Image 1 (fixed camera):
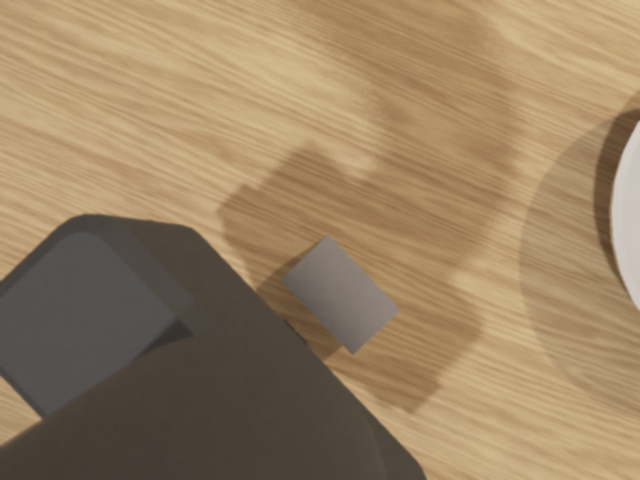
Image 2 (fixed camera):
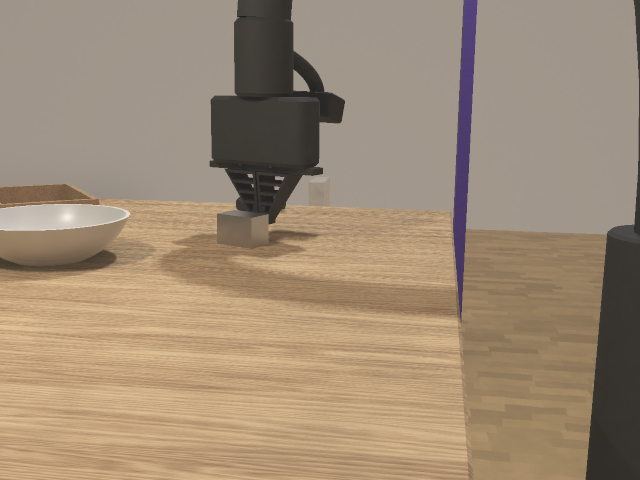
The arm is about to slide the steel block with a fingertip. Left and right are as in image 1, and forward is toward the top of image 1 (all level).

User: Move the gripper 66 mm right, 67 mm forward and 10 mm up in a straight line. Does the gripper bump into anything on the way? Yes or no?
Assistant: Yes
